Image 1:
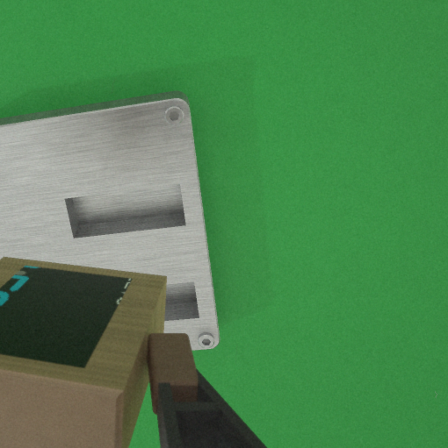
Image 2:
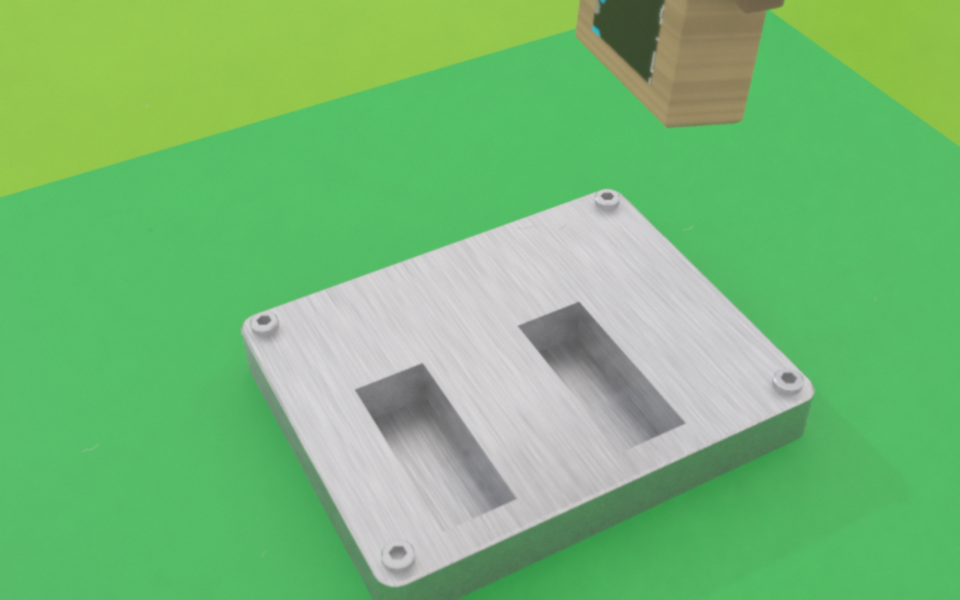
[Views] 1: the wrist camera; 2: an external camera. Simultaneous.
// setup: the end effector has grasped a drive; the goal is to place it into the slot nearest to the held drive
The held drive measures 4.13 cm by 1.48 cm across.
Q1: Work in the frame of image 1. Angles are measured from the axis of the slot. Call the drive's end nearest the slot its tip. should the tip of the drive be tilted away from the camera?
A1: no

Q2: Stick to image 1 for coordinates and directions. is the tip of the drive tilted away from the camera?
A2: yes

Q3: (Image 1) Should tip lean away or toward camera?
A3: toward

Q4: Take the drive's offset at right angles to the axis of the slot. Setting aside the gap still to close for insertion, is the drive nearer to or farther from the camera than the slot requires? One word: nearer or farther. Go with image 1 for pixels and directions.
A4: nearer

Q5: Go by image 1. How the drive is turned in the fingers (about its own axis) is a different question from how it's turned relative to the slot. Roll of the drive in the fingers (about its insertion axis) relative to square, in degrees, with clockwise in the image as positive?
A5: 2°

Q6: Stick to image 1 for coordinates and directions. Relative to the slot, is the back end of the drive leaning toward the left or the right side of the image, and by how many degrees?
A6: Toward the left side, 9 degrees

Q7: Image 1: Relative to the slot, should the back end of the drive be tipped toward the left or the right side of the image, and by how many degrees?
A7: Toward the right side, 9 degrees

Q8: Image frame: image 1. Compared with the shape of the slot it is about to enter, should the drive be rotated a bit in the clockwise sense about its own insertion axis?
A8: No

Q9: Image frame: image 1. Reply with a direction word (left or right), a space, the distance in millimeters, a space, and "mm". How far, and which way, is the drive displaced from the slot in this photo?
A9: left 6.5 mm
